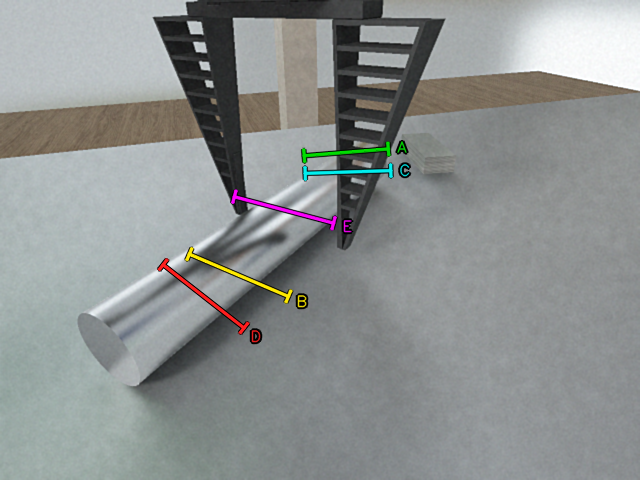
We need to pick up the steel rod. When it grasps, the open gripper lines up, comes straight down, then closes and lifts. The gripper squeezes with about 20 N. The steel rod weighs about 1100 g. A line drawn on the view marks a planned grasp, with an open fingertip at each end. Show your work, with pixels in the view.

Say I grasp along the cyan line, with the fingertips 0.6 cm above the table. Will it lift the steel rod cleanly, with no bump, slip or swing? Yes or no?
Open fingertips: [305, 173] and [390, 170]
Way in: clear.
The fingers overlap it by 2.3 cm from their tips.
They meet a corner or a slope.
That's too steep for friction to hold.
Answer: No
